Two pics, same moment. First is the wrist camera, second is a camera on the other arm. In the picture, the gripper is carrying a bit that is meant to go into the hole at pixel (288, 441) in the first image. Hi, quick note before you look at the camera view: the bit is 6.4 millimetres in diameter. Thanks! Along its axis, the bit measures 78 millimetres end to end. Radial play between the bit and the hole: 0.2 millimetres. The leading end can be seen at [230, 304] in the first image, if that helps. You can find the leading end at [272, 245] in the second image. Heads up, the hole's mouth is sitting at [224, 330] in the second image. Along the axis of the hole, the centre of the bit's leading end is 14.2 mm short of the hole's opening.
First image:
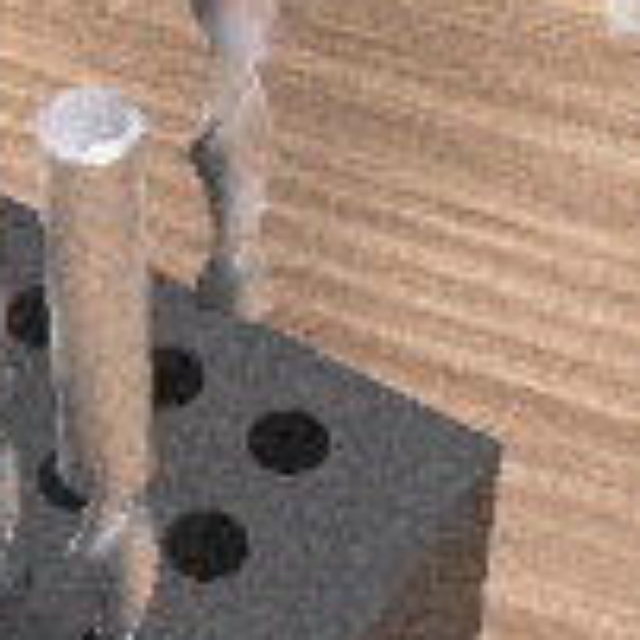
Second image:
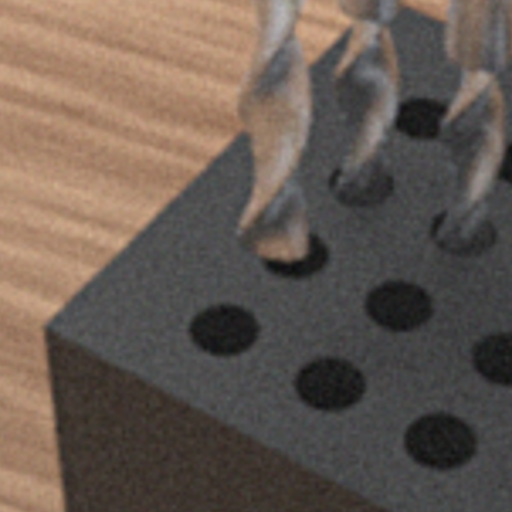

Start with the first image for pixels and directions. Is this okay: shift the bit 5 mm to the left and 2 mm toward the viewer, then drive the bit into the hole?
Not yet. That move goes the wrong way. Move the bit 5 mm to the right and 2 mm toward the viewer. Then push it straight in.

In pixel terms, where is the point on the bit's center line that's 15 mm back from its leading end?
[230, 173]

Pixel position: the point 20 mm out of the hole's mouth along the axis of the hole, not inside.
[292, 280]

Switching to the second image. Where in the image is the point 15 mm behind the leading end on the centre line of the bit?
[273, 123]

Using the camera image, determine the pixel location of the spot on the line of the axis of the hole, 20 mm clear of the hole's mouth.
[221, 179]

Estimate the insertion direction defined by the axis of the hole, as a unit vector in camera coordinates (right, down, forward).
[-0.02, 0.69, 0.72]

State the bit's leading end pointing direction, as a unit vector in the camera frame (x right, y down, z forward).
[-0.02, 0.69, 0.72]

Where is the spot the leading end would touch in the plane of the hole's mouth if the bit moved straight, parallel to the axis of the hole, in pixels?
[272, 350]

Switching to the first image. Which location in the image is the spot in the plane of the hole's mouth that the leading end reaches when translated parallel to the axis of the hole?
[230, 416]
